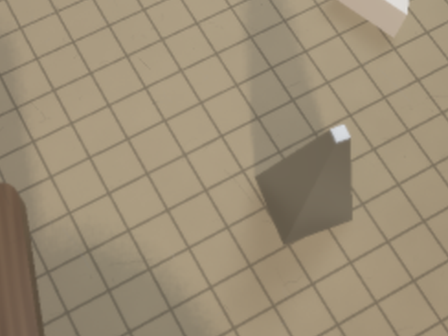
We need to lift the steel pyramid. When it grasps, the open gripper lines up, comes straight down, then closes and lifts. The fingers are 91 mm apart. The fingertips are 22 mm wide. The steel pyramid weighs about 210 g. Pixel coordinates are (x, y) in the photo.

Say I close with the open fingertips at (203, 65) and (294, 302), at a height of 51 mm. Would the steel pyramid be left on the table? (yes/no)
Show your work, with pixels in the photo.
Way in: clear.
Between the pads: nothing. They close 13 mm to the side of it.
Answer: yes
